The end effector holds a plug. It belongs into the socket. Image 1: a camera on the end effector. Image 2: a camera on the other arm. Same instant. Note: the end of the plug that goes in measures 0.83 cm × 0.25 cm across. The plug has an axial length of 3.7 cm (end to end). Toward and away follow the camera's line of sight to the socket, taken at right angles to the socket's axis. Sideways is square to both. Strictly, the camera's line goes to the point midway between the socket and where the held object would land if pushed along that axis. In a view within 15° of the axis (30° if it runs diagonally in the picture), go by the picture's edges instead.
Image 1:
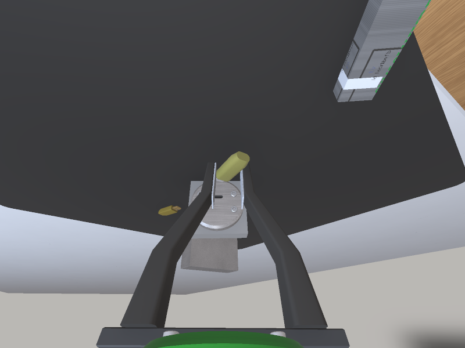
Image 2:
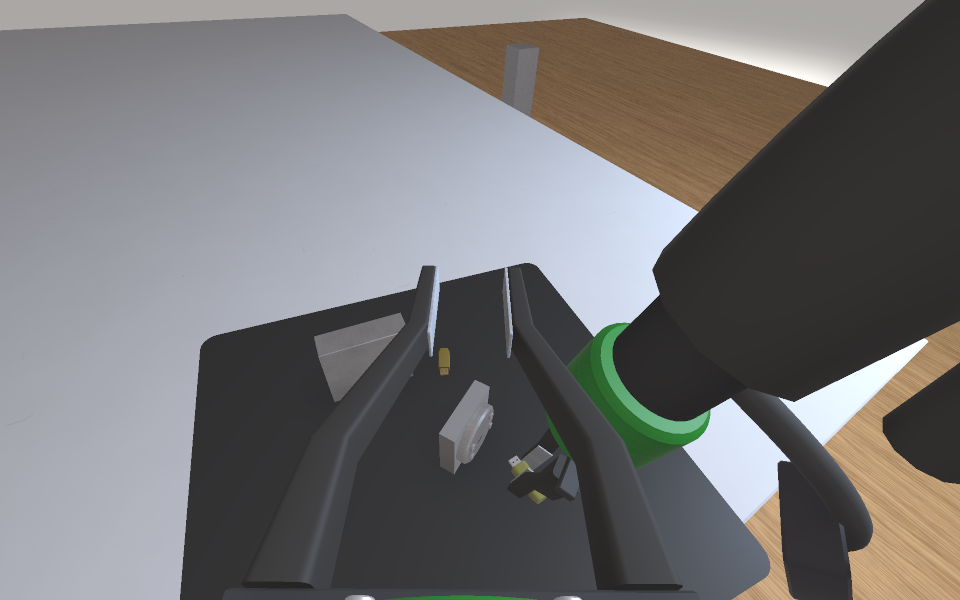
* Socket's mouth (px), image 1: (218, 196)
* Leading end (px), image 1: (218, 180)
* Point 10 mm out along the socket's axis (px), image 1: (217, 191)
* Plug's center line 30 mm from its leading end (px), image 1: (238, 161)
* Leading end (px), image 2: (512, 458)
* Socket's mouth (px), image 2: (479, 439)
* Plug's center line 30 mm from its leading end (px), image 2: (536, 491)
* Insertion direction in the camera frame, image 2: [-0.88, -0.36, 0.31]
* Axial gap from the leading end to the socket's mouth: 29.7 mm
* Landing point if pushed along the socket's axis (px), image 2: (479, 440)
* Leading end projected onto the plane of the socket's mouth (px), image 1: (219, 196)
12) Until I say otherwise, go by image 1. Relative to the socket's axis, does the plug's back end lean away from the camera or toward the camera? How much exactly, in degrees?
Toward, 5°
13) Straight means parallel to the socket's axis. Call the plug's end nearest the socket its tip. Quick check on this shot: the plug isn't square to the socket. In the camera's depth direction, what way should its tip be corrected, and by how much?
Toward the camera, 5°
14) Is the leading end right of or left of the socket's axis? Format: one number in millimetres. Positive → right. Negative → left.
+1.1
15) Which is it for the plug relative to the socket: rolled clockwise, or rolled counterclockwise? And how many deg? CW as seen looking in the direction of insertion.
Can't tell exactly from this view: somewhere between 7° clockwise and 22° counterclockwise. I'd look again from closer, or from another side.
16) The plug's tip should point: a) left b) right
b
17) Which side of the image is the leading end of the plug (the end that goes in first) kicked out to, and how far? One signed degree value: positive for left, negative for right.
28°
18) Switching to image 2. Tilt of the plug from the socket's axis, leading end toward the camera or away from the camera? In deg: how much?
Away, 15°
